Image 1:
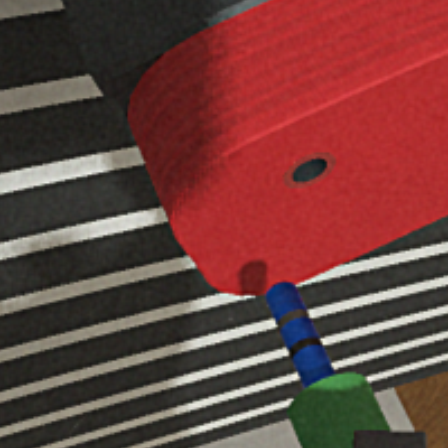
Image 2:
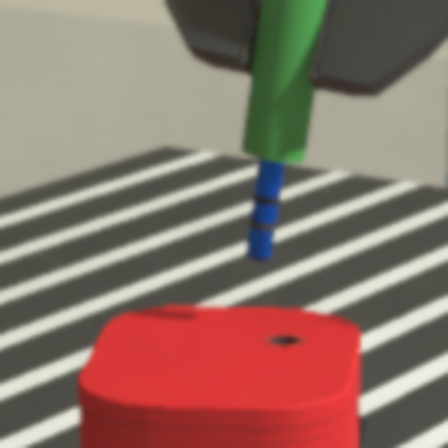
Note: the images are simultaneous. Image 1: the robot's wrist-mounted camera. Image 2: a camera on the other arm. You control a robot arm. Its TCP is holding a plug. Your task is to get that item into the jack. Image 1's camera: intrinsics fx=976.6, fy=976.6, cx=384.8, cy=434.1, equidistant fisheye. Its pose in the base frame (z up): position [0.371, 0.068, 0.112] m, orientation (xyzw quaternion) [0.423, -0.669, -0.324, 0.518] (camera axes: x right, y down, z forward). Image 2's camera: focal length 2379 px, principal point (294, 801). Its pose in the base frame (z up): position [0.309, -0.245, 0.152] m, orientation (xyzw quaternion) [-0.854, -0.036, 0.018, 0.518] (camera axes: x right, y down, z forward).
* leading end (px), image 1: (279, 288)
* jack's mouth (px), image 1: (309, 170)
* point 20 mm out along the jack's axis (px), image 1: (390, 331)
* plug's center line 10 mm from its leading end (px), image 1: (313, 365)
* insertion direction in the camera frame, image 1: [-0.42, -0.87, 0.25]
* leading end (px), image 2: (257, 258)
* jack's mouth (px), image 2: (284, 340)
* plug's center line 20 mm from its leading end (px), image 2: (279, 108)
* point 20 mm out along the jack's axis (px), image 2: (285, 189)
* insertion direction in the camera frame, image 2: [-0.01, 0.89, 0.46]
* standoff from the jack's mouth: 9 mm
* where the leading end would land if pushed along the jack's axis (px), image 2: (257, 322)
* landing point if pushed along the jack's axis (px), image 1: (248, 222)
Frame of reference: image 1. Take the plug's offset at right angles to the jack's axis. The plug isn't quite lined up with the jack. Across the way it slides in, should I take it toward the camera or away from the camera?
toward
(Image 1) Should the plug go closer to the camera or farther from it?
Closer
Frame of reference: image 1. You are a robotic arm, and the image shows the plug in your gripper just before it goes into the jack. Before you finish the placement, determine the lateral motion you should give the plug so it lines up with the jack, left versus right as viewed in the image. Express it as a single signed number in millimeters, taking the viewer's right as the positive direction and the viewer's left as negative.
+8 mm
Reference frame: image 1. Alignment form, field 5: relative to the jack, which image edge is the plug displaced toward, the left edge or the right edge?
Left edge
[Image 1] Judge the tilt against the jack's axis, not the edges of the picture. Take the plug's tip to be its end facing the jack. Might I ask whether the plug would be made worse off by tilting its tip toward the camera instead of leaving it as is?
No
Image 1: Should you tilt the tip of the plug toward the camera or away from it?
toward
